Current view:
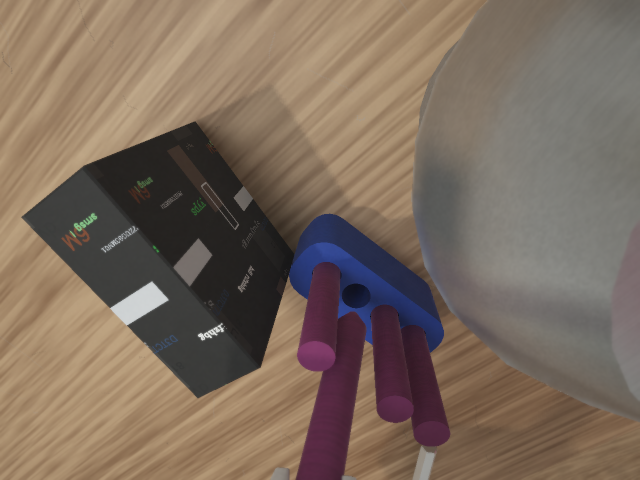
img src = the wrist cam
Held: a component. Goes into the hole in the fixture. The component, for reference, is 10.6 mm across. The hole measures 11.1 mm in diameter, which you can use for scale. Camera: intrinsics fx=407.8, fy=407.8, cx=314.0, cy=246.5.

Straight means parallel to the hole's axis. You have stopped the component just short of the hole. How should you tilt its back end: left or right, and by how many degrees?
Right, 7.5°

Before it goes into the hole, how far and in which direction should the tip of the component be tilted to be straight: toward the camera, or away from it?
7.3° away from the camera

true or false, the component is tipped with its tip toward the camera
true

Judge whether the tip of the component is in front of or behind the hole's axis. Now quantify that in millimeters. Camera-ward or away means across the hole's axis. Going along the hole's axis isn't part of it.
3.7 mm in front

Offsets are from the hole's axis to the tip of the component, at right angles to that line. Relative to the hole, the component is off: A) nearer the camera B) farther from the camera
A

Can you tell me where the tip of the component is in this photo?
(353, 315)

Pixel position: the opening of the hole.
(356, 296)

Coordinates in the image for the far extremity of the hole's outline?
(356, 308)

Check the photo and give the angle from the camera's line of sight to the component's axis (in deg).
42.2

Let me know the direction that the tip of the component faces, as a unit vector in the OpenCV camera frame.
[0.21, -0.53, 0.82]

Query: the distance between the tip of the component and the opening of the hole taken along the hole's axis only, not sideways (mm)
18.3

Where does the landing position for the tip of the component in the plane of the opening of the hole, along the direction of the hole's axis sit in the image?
(353, 287)

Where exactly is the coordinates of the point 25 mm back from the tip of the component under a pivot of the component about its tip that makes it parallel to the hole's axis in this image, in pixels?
(352, 364)

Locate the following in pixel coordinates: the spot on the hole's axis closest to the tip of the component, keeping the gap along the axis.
(356, 324)
